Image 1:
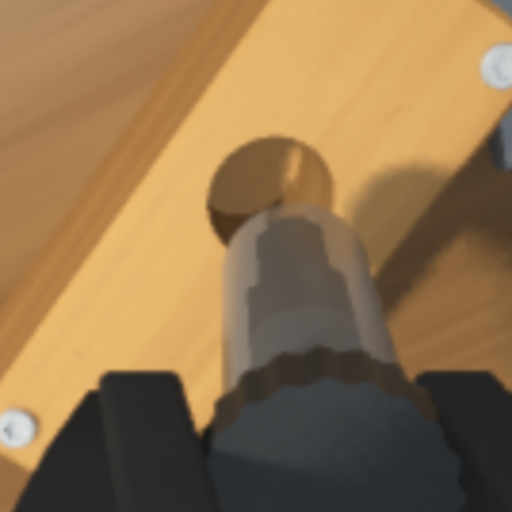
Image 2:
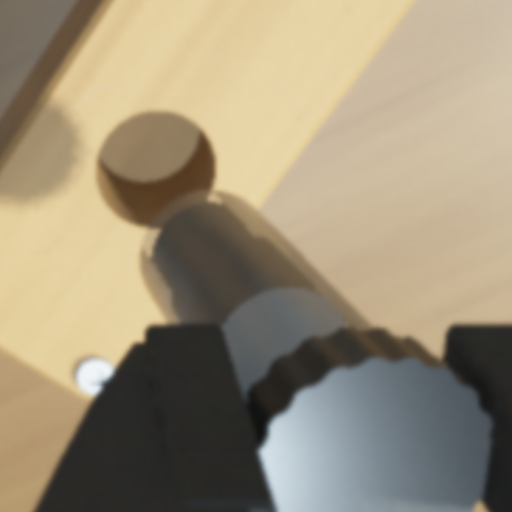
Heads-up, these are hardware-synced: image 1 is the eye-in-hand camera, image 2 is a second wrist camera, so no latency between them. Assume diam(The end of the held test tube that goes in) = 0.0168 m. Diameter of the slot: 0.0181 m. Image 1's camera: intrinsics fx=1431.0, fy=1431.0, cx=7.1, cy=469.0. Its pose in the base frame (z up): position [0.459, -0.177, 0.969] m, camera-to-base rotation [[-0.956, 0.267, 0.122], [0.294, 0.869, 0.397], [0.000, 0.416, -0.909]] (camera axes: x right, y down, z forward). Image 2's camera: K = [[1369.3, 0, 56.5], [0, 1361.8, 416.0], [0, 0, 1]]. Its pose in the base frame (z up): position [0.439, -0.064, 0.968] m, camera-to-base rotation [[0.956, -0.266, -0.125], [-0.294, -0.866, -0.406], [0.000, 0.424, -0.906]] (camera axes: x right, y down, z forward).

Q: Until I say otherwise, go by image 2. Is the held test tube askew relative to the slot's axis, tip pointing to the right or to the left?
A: Left
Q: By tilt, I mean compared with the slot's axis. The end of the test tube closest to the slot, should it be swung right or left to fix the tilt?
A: It should be swung right.
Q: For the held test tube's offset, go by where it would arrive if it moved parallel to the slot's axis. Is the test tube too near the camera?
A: No
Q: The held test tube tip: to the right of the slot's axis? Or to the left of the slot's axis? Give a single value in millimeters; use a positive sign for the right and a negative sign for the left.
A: +3
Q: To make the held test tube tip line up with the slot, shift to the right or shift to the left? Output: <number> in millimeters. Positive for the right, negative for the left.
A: -3
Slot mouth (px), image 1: [270, 200]
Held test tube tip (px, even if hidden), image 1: [293, 271]
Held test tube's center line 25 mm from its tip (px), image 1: [304, 345]
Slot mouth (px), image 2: [156, 170]
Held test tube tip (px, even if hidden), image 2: [204, 253]
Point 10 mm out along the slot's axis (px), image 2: [160, 189]
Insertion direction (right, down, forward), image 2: [0.00, -0.42, 0.91]
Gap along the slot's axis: 37 mm
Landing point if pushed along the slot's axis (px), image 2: [180, 175]
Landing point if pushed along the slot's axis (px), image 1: [246, 195]
